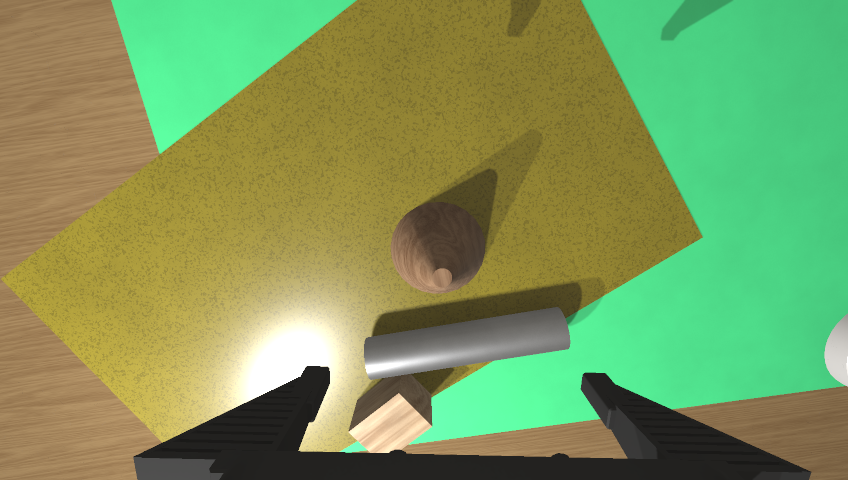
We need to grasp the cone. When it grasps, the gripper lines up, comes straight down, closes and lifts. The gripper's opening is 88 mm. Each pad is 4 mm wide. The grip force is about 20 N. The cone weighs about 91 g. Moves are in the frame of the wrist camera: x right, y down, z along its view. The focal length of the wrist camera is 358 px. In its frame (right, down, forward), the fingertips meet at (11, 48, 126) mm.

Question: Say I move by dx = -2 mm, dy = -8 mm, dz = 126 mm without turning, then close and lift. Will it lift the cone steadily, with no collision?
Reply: No.

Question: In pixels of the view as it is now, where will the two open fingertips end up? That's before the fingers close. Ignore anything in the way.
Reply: (374, 295) and (499, 299)

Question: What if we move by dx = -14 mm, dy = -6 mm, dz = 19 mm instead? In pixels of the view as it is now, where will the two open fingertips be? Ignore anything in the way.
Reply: (308, 341) and (526, 346)

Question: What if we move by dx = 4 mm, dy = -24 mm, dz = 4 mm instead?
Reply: (344, 305) and (587, 311)

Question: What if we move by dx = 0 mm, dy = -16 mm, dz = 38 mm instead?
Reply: (352, 309) and (544, 314)

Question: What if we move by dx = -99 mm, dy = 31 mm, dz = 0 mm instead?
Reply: (46, 464) and (298, 469)

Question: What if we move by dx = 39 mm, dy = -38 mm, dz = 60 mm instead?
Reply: (435, 257) and (604, 262)

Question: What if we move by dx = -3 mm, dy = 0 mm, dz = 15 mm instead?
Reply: (332, 360) and (556, 365)

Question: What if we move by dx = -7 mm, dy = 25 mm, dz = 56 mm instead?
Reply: (344, 382) and (518, 386)
